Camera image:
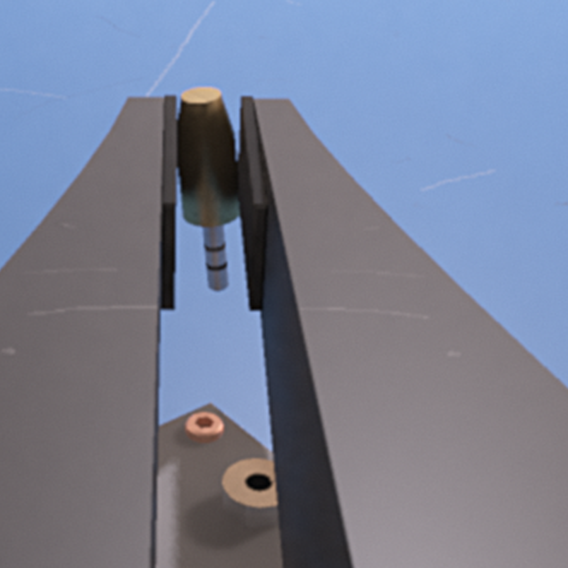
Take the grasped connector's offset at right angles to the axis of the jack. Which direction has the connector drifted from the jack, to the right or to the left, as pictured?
It has drifted to the left.

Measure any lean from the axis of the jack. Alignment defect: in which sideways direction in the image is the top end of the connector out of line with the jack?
Left

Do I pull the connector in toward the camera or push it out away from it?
Pull it in toward the camera, 42.2 mm.

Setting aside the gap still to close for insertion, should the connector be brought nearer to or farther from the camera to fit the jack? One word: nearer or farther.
nearer

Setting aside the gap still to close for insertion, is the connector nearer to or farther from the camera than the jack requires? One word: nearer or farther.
farther
